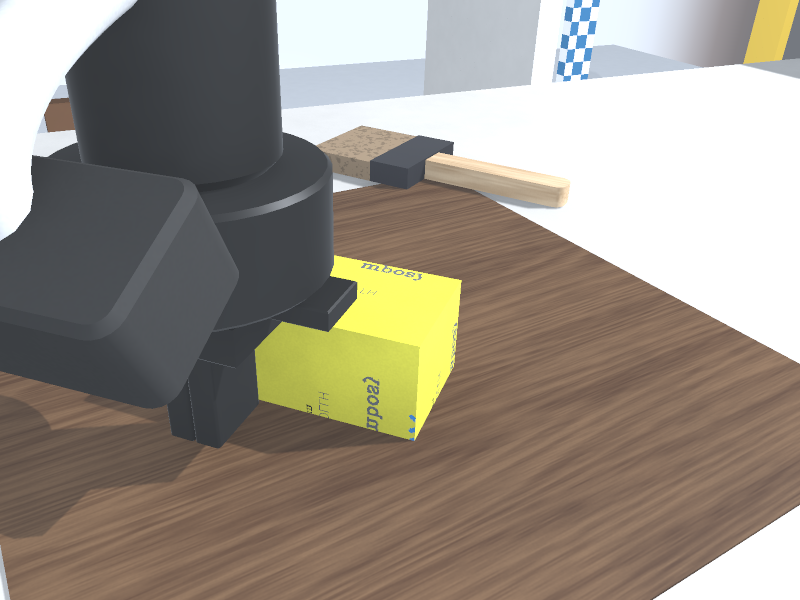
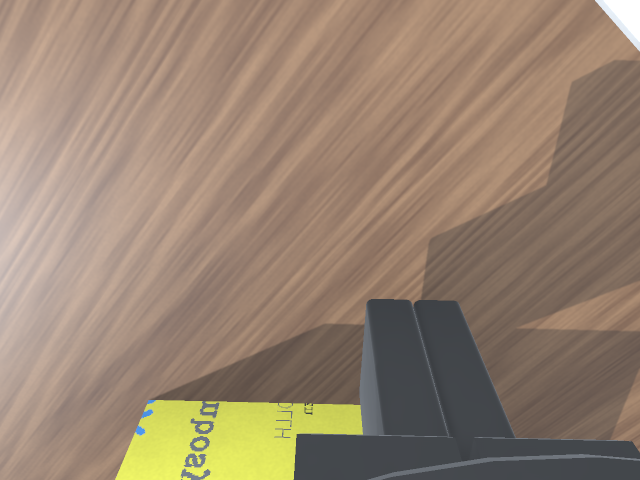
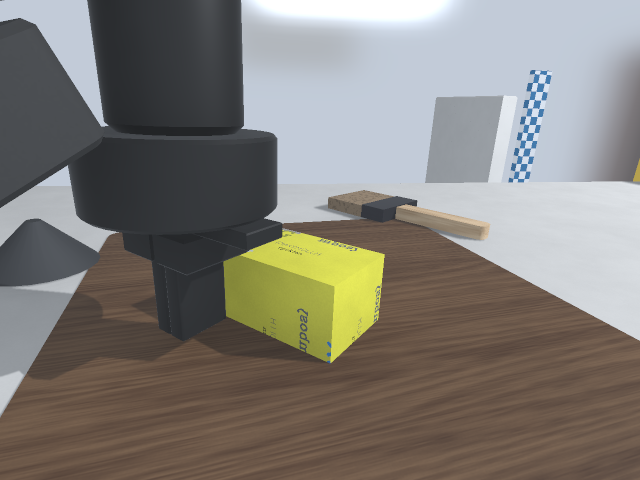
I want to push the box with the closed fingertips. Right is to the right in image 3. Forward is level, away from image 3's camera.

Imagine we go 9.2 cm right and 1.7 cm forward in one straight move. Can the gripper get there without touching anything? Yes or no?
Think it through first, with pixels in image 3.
Path of the gripper's tip: [193, 323] to [394, 311]
Height above the table: 1.1 cm to 1.1 cm
After 1.9 cm, a finger hits the box at [267, 264].
Answer: No
